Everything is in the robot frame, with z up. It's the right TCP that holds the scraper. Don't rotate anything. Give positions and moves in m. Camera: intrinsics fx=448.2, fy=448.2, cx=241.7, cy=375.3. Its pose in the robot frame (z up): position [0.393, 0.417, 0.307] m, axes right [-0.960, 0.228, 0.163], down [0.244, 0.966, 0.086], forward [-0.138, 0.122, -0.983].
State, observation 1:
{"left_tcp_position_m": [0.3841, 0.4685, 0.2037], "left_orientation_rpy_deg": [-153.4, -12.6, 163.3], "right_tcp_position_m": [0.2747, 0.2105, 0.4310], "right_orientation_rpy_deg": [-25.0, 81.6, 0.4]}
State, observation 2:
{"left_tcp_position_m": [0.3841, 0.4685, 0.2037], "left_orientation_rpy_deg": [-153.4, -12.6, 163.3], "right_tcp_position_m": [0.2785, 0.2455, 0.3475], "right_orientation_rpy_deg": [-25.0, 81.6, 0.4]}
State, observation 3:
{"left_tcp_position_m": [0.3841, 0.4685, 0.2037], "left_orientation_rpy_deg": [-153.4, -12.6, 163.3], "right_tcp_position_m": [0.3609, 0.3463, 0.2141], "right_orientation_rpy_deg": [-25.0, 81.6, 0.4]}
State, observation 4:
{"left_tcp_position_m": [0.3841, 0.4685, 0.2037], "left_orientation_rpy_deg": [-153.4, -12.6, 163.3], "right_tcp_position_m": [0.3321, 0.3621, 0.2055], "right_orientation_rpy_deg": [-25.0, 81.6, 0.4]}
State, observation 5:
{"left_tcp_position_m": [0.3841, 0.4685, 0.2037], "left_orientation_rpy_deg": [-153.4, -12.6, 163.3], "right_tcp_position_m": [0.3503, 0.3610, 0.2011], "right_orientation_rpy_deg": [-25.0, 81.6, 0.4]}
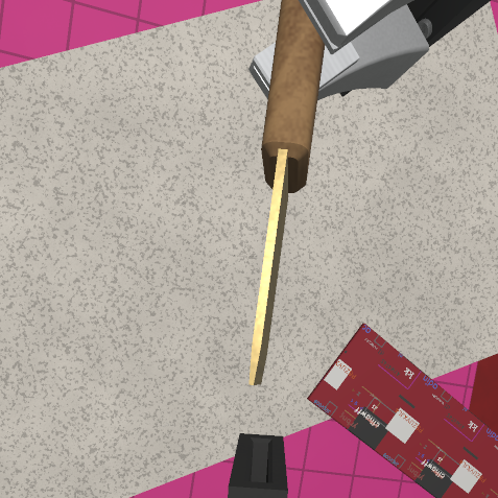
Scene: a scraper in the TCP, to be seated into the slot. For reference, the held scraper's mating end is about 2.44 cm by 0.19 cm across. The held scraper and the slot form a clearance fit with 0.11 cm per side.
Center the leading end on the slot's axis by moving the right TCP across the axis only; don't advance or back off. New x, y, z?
[0.3483, 0.3616, 0.2013]
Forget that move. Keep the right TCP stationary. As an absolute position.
[0.3503, 0.3610, 0.2011]
